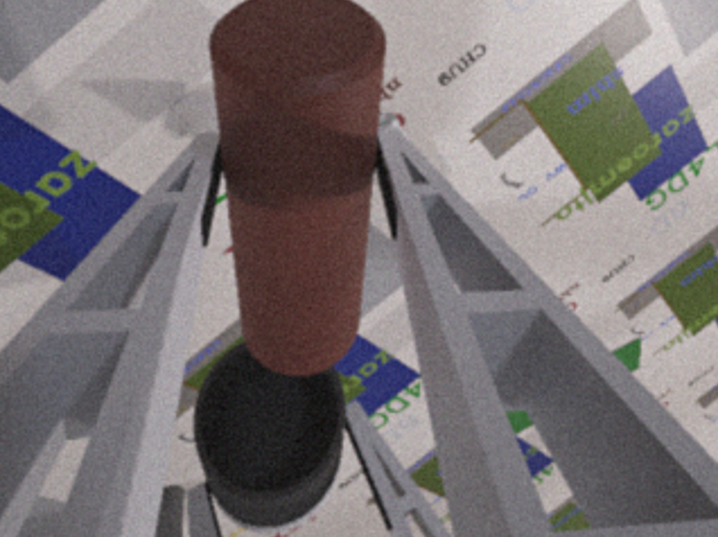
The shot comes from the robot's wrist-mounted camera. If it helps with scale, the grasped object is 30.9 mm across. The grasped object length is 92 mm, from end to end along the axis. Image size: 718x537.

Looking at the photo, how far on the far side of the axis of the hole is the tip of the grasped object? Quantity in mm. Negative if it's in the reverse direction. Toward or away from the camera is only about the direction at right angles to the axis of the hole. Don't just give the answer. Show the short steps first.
Tip at (300, 318), hole at (270, 409)
Gap along the axis ≈ 21.6 mm
Pushed straight in, it lands at (301, 355)
Its miss has a component of 49.5 px away from the camera
Scale that way ≈ 3.88 px/mm
Offset = 49.5 / 3.88 = 12.8 mm
Answer: +12.8
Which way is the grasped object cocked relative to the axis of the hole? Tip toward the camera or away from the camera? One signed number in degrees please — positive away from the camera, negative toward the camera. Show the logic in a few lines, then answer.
If it were straight, the grasped object would be seen about 26° from end-on
It's seen about 30° from end-on
Its rear end leans 30 - 26 = 4° away from the camera, so its tip points toward the camera
Answer: -4
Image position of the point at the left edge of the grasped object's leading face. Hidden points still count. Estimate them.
(248, 323)
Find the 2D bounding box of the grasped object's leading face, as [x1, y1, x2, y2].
[249, 272, 352, 371]
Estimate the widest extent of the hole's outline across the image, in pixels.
155
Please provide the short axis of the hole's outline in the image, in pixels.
136
